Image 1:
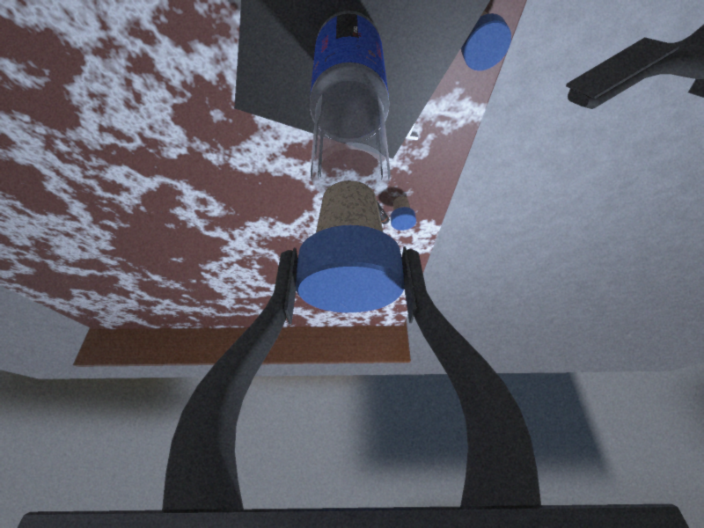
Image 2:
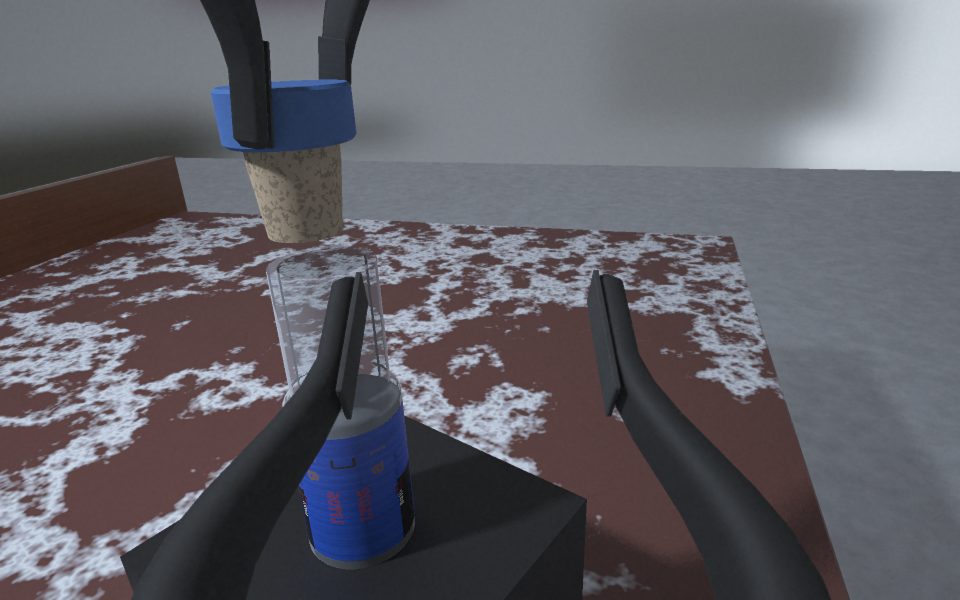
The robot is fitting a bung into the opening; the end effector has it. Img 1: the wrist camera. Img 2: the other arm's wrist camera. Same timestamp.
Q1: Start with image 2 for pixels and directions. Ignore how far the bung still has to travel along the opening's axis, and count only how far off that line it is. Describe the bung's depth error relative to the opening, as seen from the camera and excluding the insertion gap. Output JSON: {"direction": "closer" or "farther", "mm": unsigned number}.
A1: {"direction": "farther", "mm": 3}

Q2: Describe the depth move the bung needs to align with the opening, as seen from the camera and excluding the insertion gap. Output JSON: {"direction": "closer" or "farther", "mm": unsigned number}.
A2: {"direction": "closer", "mm": 3}

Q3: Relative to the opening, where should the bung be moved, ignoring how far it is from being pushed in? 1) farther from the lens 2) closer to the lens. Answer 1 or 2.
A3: 2

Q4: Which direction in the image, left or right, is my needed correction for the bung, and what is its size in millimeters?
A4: Right, 3 mm

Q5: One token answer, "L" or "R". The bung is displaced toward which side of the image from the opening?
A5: L
